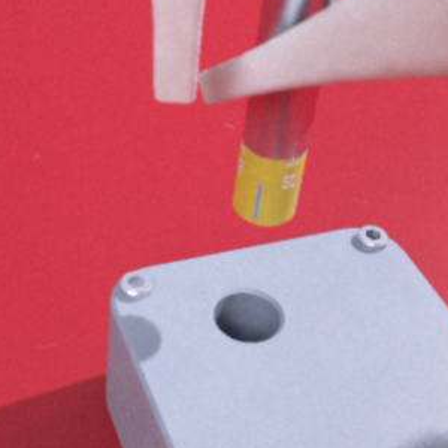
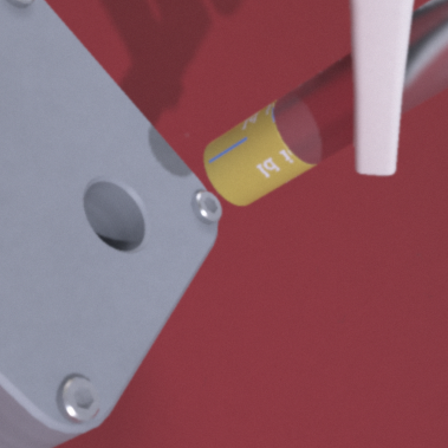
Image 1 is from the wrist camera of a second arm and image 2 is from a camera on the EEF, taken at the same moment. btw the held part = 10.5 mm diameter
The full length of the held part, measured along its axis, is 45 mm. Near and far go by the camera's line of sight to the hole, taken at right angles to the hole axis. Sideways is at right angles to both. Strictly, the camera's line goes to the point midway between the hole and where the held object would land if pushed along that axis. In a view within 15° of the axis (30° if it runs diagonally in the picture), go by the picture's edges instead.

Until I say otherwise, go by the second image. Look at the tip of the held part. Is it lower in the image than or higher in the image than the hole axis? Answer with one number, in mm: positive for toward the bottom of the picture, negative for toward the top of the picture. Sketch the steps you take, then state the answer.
Tip at [228, 174], hole at [118, 214]
Gap along the axis ≈ 22.2 mm
Pushed straight in, it lands at [128, 235]
Its miss has a component of 23.8 px toward the bottom of the picture
Scale that way ≈ 6.39 px/mm
Offset = 23.8 / 6.39 = 3.7 mm
=> +3.7
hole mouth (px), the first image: [247, 314]
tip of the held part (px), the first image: [263, 207]
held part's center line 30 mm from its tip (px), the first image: [290, 53]
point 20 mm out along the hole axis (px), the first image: [261, 231]
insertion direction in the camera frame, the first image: [-0.05, 0.79, 0.61]
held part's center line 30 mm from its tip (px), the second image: [391, 74]
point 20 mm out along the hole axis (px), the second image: [206, 157]
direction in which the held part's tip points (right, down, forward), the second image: [-0.77, 0.41, 0.49]
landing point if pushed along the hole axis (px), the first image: [247, 299]
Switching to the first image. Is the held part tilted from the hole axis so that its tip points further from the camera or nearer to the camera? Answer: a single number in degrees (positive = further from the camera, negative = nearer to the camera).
0
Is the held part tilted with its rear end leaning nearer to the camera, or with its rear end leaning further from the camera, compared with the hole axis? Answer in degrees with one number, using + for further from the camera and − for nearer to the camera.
0
